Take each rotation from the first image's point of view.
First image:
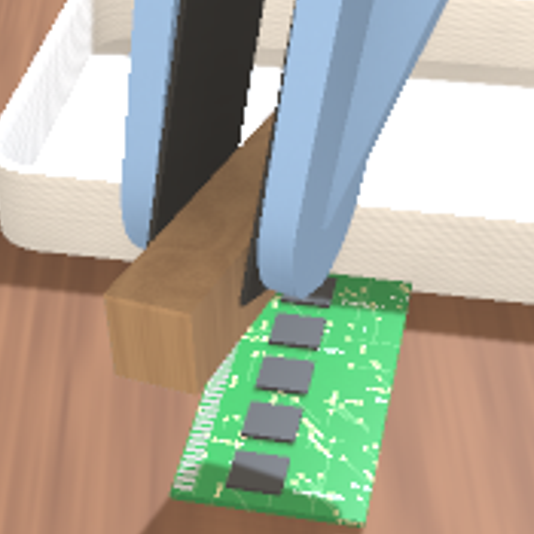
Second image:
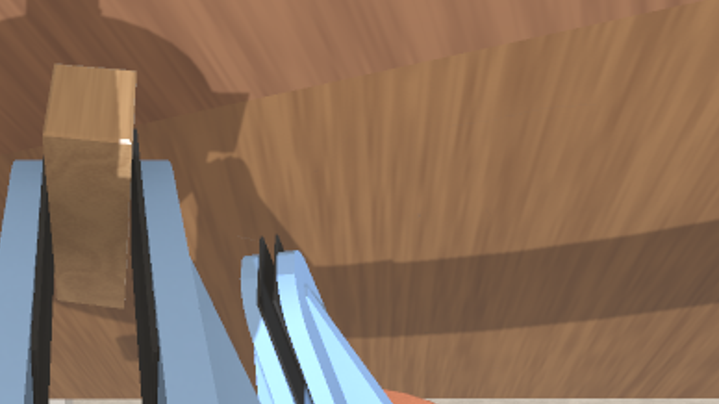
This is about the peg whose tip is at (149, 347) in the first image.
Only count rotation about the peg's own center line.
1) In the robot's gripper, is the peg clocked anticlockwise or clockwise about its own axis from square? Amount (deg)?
Anticlockwise, 6.3°

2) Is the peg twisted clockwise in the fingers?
No
